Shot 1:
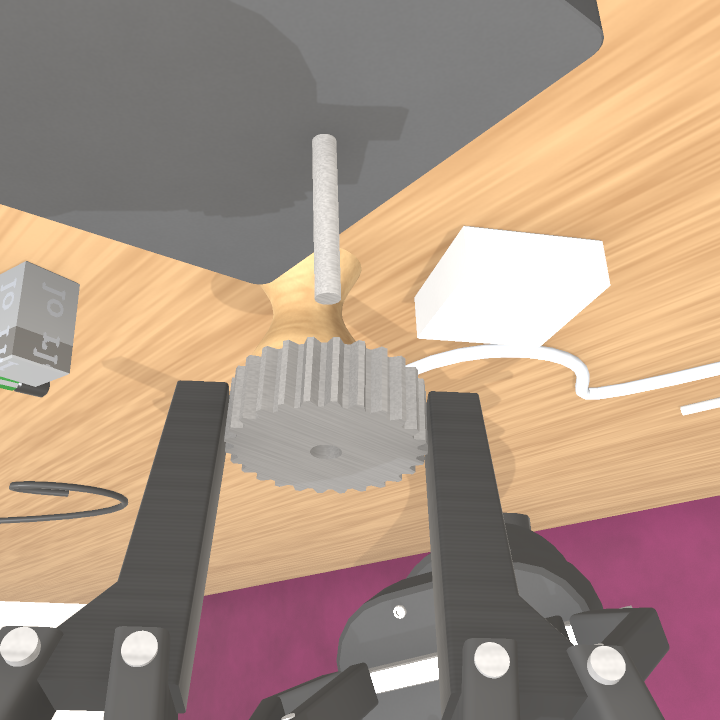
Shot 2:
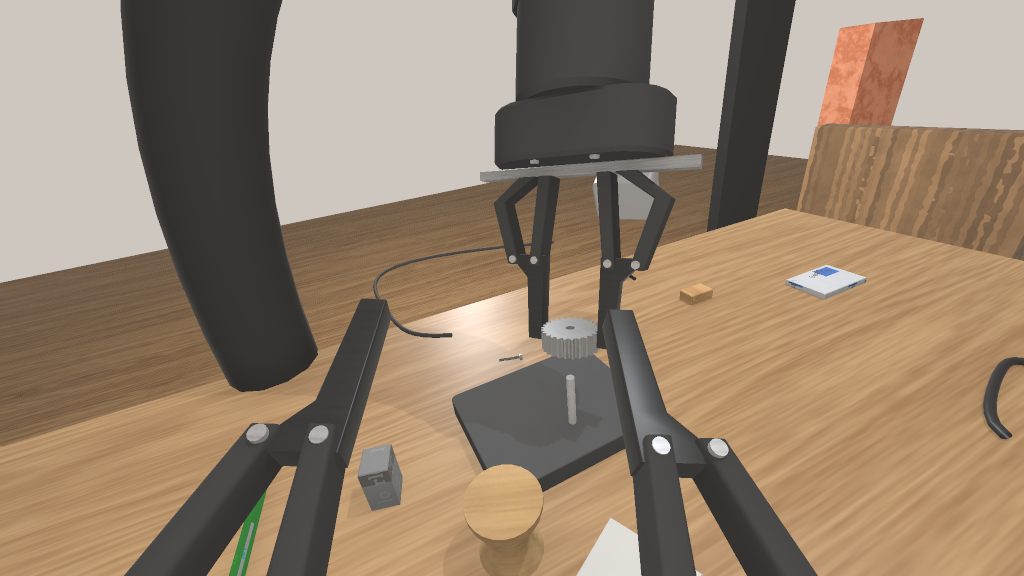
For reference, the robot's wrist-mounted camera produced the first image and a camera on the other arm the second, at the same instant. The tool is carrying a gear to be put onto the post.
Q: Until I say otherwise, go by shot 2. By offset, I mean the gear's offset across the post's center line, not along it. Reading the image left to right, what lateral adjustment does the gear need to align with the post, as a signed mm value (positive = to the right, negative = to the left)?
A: -1.3 mm

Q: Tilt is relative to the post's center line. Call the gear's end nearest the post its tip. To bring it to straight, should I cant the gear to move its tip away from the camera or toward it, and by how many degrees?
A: Tip away from the camera, 11°

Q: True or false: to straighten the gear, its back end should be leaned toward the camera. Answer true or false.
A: true

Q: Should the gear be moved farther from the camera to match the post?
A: No

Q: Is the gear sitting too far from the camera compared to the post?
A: Yes
